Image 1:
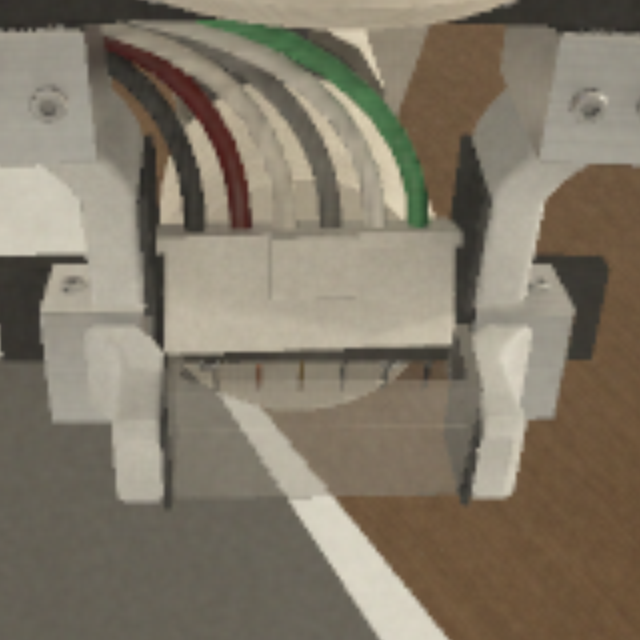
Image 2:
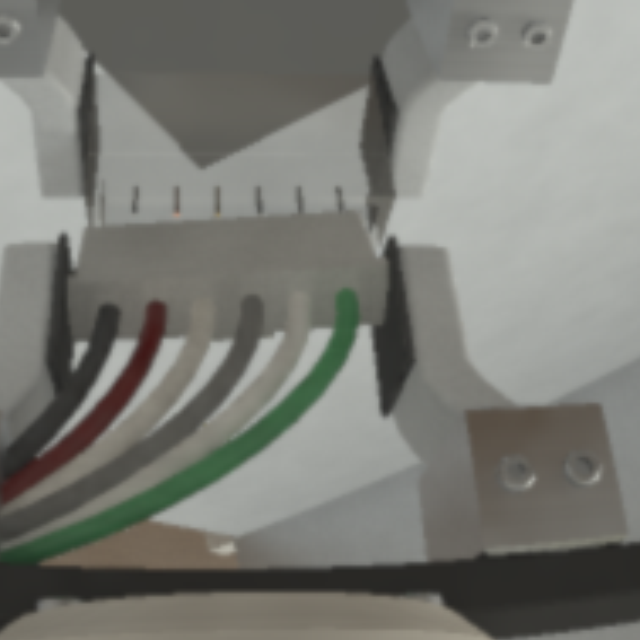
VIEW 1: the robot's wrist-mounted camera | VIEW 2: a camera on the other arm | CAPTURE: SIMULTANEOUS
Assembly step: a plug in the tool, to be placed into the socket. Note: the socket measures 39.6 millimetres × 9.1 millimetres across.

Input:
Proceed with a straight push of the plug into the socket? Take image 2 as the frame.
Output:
No. Swing the plug's rear end 27 deg further from the camera, pivoting on its leading end. Twist it 4 deg clockwise, as seen from its rear end. Shift the plug 2.5 mm to the right. Then guide it straight in.

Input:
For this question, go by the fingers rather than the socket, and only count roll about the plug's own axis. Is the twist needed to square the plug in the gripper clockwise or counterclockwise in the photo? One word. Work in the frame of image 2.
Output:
clockwise

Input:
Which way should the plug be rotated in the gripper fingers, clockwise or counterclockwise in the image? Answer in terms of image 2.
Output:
Clockwise
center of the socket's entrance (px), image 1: (323, 357)
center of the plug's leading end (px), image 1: (307, 341)
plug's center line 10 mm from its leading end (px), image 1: (308, 270)
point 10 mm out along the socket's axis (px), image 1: (328, 304)
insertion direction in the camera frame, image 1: [0.00, 0.70, 0.71]
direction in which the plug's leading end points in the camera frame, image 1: [0.01, 0.95, 0.32]
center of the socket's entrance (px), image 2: (239, 223)
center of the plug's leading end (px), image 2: (223, 244)
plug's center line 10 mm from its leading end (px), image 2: (226, 281)
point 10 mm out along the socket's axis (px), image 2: (242, 282)
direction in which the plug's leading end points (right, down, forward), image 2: [0.01, -0.45, 0.89]
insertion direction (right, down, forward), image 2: [0.00, -0.81, 0.59]
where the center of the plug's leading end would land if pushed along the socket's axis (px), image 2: (222, 224)
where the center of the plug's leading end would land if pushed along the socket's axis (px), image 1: (306, 358)
